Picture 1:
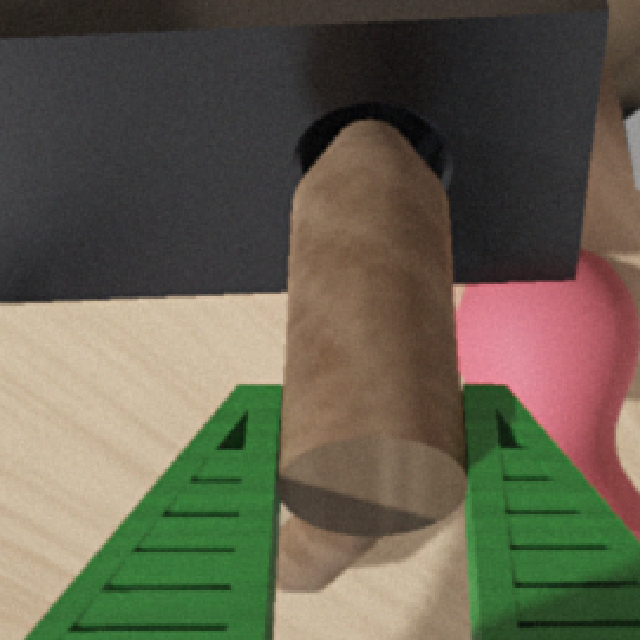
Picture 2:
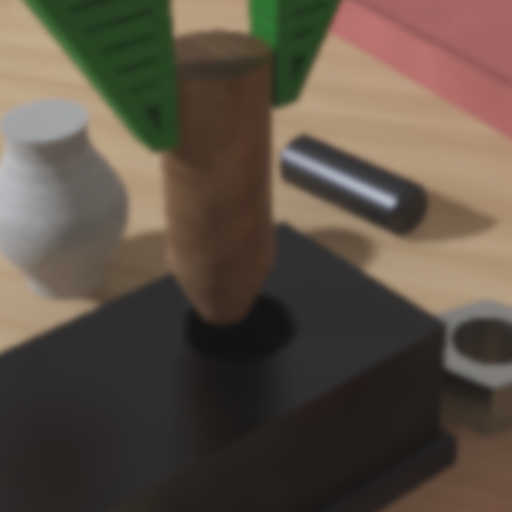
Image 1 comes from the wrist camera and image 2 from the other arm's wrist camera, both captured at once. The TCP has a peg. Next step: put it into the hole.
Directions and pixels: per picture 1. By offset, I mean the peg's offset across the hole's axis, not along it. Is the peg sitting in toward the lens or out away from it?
in
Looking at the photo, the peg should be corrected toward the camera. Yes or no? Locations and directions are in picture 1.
No
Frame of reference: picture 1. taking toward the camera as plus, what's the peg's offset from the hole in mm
+4.6 mm
